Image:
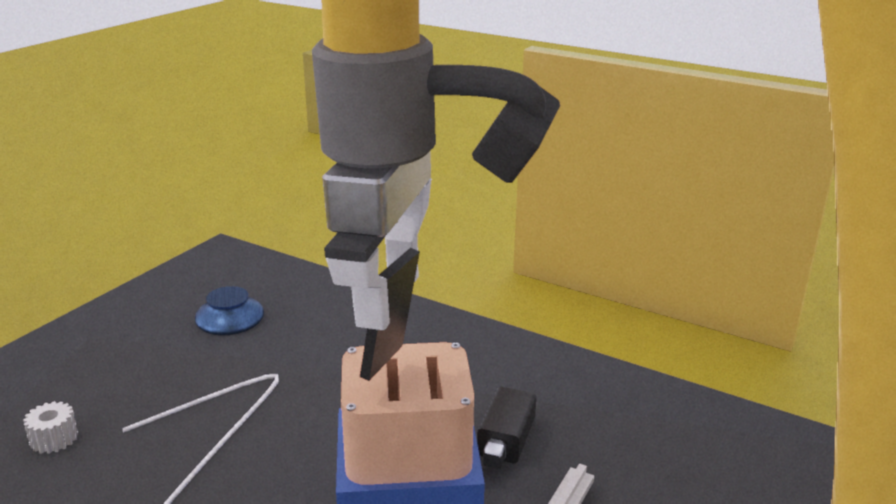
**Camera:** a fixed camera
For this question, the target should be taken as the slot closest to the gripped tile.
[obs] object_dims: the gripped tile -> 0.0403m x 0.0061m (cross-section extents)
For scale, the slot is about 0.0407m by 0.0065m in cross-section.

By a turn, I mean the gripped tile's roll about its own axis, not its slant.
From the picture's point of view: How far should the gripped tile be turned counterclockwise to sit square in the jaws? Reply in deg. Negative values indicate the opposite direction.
8

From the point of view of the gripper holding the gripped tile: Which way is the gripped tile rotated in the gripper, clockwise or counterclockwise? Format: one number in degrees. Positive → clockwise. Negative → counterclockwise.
8
